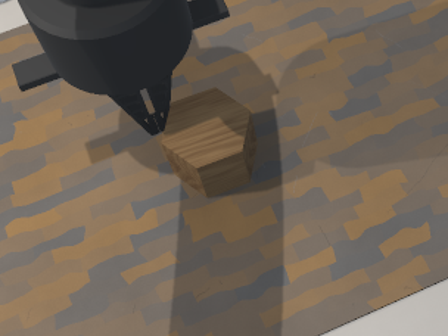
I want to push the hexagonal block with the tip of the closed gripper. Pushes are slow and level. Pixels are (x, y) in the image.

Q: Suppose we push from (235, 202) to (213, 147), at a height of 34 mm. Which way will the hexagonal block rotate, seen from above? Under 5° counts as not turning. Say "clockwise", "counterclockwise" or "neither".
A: neither
